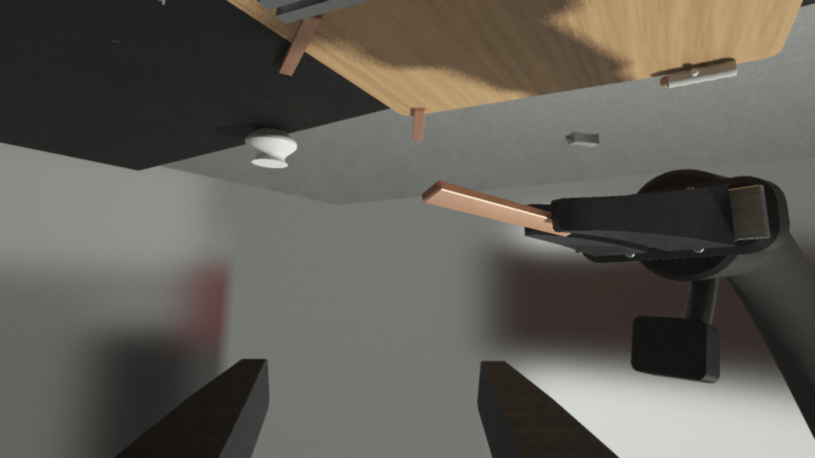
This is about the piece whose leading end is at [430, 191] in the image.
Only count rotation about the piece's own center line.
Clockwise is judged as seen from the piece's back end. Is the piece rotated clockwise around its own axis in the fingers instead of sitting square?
Yes
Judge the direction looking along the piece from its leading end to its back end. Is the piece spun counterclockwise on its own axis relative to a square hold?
Yes
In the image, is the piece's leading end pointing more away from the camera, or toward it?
Toward
